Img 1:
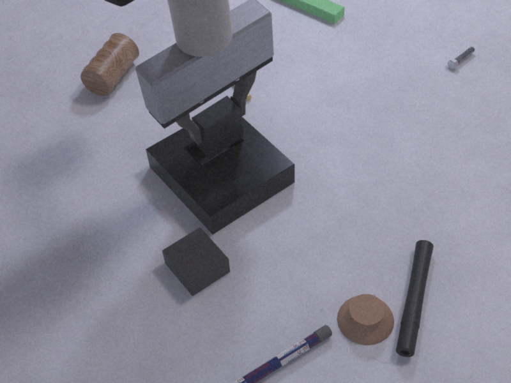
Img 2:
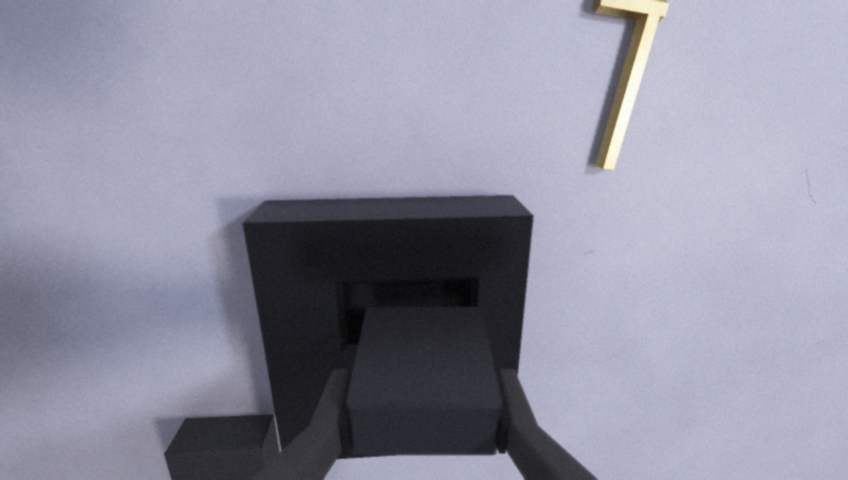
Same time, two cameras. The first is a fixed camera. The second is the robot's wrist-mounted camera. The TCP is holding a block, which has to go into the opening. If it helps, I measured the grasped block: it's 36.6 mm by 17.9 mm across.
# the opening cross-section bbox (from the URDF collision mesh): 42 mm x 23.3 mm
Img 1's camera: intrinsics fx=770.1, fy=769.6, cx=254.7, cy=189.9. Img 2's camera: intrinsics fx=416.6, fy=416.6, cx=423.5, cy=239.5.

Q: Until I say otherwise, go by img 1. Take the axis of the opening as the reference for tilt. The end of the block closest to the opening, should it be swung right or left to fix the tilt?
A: It should be swung left.
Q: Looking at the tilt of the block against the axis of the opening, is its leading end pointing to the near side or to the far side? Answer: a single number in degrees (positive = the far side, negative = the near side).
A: 6
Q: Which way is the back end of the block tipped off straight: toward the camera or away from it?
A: The back end is tipped toward the camera.
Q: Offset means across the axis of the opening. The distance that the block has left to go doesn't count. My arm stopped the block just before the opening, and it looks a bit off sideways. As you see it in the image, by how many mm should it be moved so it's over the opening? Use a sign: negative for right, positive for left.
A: +6.0 mm
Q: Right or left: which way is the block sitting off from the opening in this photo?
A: right
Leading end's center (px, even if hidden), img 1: (220, 142)
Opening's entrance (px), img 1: (213, 144)
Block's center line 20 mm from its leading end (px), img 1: (218, 127)
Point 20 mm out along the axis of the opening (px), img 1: (211, 128)
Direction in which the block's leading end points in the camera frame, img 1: [0.06, 0.55, 0.83]
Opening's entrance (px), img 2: (408, 316)
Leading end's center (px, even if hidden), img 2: (423, 327)
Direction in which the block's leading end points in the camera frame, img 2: [0.00, -0.43, 0.90]
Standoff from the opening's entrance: 1.9 mm
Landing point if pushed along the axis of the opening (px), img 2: (423, 324)
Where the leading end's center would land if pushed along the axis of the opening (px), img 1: (220, 143)
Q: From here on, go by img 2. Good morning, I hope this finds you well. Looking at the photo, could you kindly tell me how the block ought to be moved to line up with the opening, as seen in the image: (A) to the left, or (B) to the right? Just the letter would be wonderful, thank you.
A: A
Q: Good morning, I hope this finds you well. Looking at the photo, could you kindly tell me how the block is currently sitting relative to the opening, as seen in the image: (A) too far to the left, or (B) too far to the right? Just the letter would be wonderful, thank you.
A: B
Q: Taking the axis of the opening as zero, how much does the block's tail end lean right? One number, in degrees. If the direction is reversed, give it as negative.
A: -4
